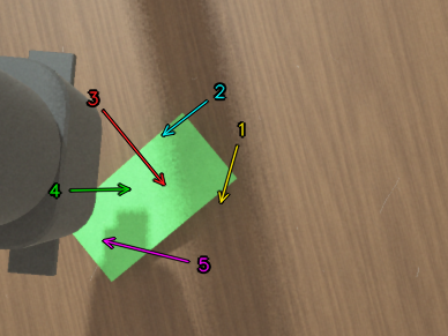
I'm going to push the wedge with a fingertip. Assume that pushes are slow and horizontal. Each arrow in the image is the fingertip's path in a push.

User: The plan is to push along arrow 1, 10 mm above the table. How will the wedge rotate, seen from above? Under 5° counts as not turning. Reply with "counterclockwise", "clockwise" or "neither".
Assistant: clockwise
